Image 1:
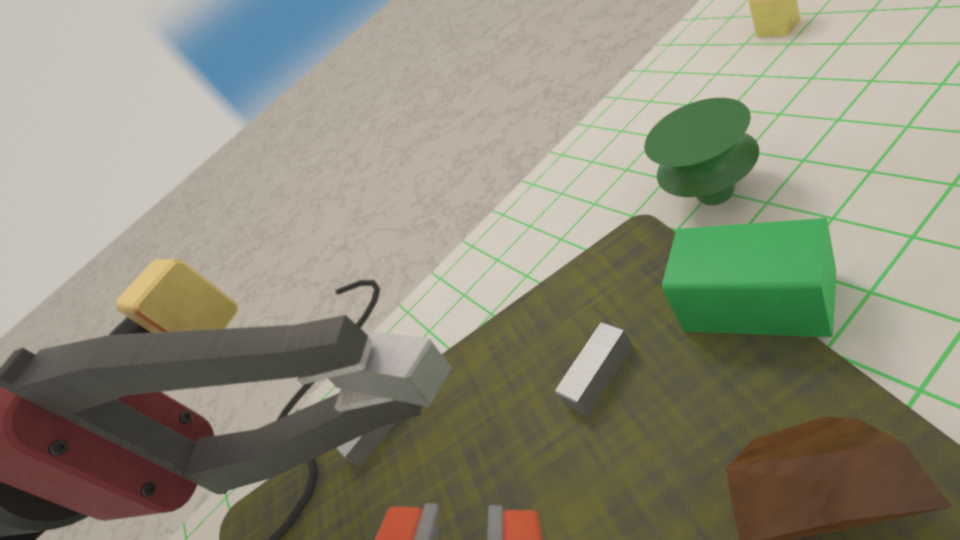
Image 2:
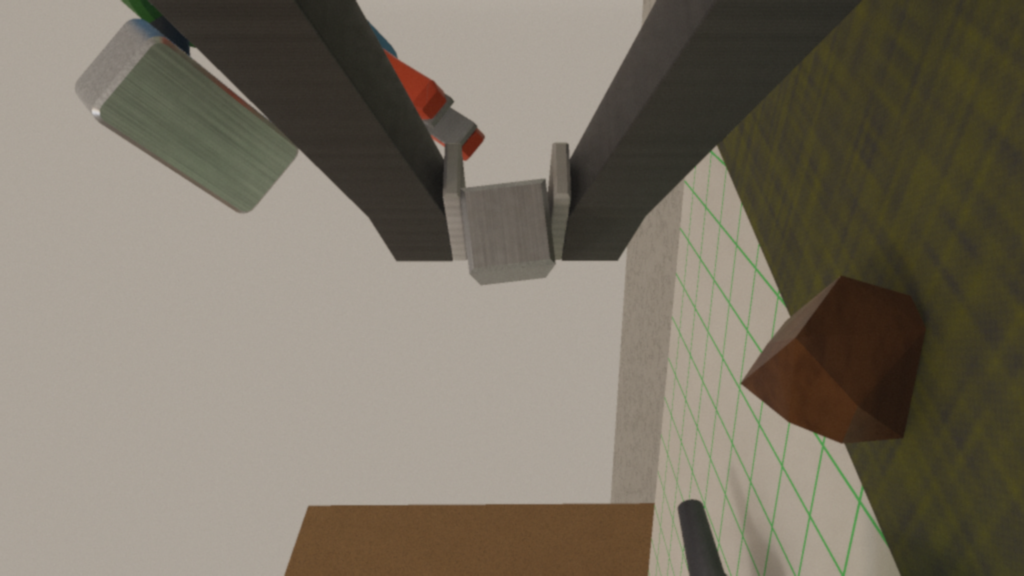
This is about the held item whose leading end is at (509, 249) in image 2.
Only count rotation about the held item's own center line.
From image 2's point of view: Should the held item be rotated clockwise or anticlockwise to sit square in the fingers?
clockwise
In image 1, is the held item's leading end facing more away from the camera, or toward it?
toward
